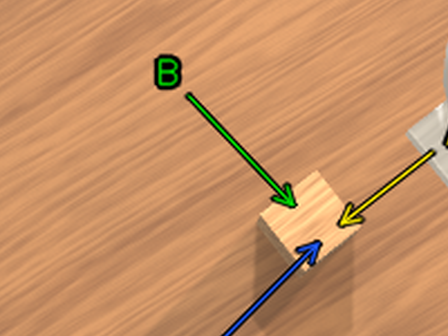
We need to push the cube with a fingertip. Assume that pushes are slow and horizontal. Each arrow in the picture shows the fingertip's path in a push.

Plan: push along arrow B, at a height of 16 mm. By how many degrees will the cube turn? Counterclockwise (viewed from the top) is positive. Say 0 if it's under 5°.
0
